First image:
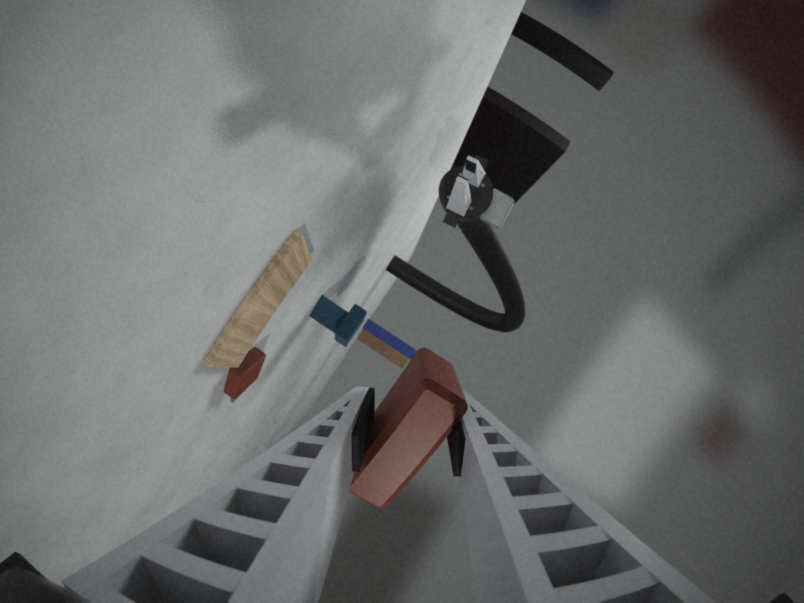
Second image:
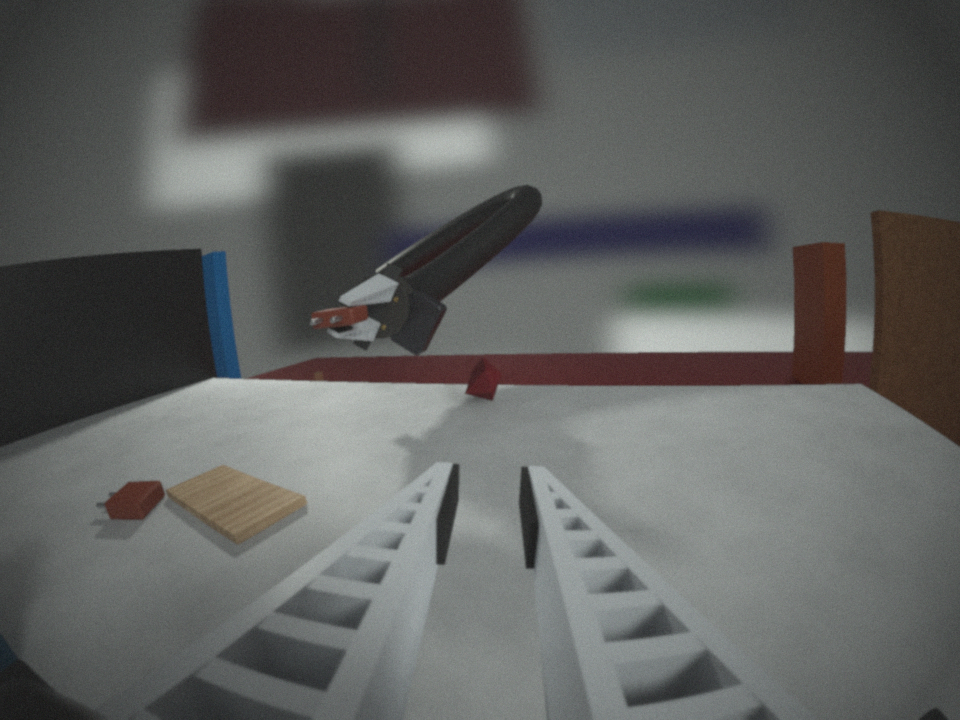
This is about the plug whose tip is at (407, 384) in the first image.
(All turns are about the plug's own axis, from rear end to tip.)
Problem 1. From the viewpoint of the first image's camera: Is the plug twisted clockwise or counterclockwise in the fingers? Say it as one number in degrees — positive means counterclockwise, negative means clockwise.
-31
